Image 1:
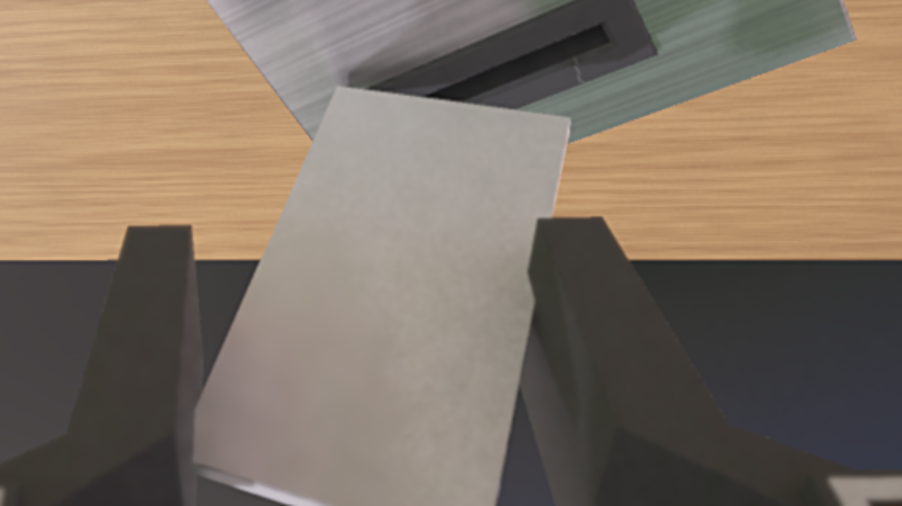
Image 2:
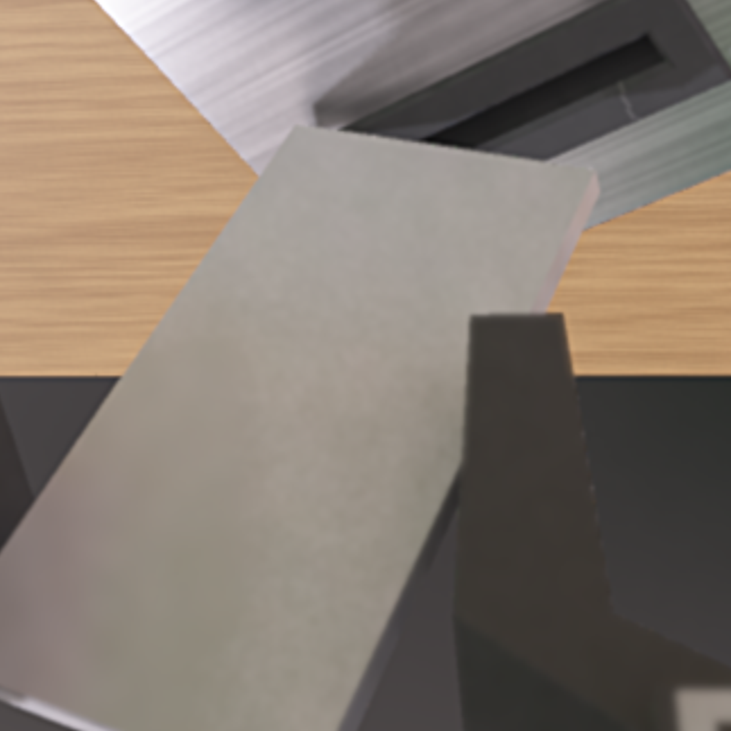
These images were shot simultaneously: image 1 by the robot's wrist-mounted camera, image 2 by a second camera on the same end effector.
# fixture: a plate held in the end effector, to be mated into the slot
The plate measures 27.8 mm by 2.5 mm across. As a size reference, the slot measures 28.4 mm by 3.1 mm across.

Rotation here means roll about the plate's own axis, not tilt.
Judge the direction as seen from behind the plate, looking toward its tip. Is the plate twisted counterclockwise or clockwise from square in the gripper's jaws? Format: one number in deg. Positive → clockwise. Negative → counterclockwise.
-9

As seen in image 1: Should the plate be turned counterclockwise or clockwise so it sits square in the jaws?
Clockwise

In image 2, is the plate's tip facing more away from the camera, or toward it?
Away

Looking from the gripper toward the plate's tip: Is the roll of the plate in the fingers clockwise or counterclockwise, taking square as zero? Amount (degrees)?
Counterclockwise, 9°

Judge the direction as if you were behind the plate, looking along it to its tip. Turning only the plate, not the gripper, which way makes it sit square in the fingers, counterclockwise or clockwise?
Clockwise
